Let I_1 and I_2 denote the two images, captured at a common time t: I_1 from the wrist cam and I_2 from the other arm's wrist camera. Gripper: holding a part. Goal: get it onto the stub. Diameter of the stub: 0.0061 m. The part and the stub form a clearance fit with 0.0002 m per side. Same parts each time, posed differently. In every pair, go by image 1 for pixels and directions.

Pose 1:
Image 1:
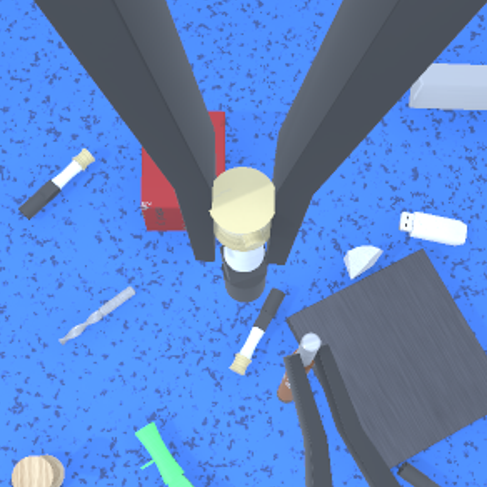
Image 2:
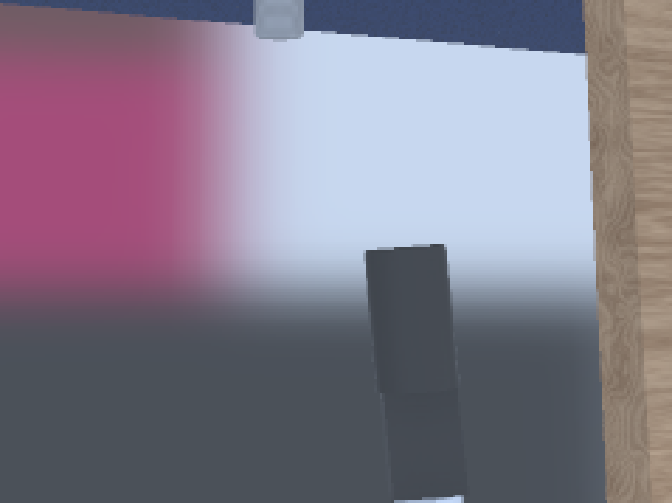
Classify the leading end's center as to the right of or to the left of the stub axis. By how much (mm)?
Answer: 23 mm left
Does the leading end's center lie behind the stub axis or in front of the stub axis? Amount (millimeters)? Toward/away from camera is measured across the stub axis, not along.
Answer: 3 mm behind
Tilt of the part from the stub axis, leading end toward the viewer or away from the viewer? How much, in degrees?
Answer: 8° away
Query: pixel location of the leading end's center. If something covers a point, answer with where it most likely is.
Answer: (245, 283)
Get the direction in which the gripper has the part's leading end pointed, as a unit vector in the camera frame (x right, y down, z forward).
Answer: [0.02, 0.14, 0.99]

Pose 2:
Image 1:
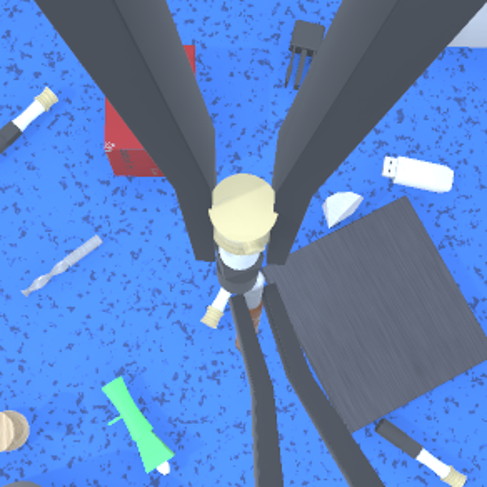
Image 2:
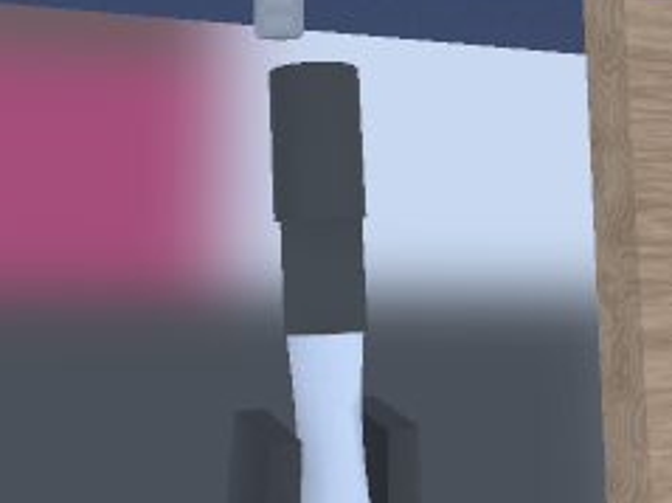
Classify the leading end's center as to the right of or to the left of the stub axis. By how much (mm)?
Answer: 5 mm left
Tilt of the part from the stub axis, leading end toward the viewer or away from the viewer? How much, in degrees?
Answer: 8° away
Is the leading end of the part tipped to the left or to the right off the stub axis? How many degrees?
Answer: 1° left
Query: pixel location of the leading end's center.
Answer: (237, 274)
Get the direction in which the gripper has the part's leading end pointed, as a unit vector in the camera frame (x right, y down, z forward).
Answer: [-0.01, 0.09, 1.00]

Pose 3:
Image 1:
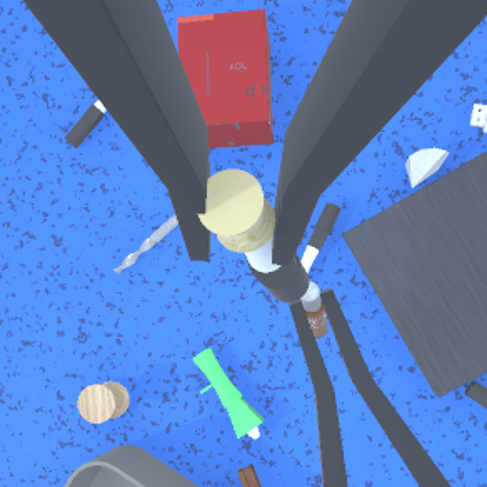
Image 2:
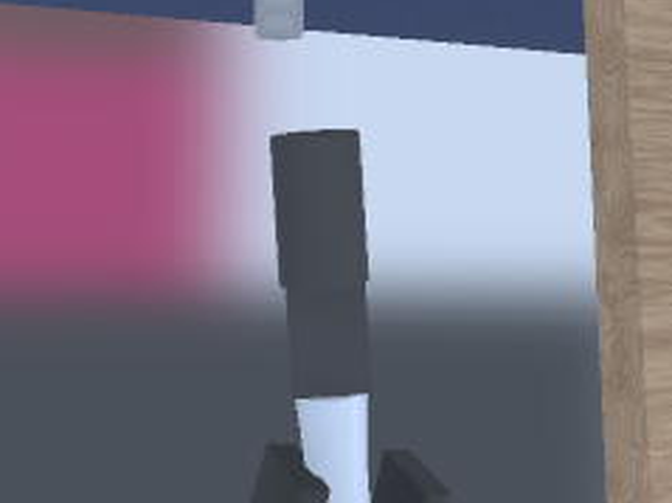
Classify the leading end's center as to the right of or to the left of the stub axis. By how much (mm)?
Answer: 5 mm left
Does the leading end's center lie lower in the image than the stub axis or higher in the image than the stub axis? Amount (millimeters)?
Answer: 0 mm
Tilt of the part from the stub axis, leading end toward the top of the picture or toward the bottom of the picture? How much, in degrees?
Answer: 1° down
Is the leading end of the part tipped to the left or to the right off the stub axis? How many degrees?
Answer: 5° right
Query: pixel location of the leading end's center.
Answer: (288, 282)
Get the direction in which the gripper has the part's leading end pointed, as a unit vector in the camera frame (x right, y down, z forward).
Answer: [0.24, 0.14, 0.96]

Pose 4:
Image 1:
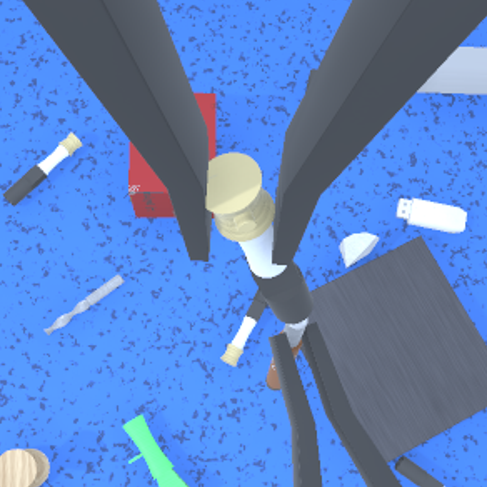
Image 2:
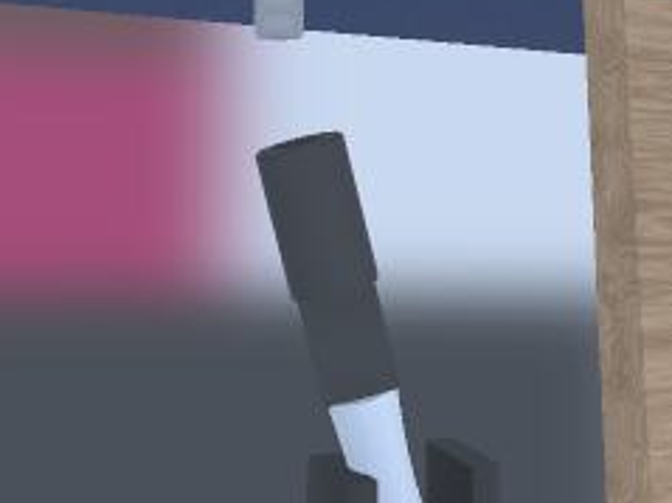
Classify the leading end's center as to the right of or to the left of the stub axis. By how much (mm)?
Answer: 3 mm left
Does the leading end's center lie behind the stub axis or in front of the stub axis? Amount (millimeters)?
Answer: 1 mm in front
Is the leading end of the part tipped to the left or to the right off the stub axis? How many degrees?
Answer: 15° right
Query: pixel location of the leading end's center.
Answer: (292, 304)
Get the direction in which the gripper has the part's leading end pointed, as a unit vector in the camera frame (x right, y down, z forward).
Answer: [0.26, 0.29, 0.92]
